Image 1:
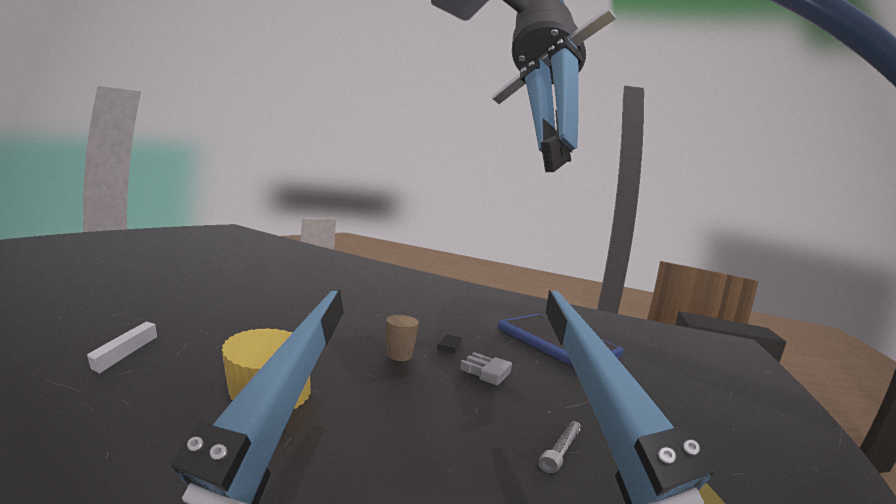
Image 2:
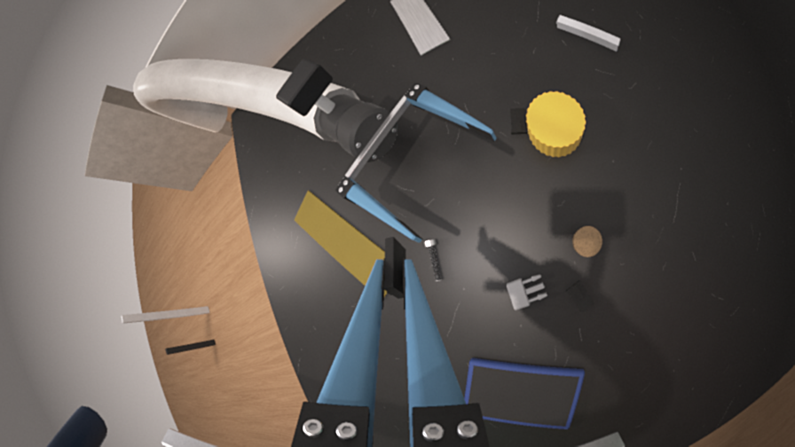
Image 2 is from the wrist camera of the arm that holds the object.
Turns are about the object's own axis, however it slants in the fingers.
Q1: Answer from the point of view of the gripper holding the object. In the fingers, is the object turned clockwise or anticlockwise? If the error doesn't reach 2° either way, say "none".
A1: Anticlockwise
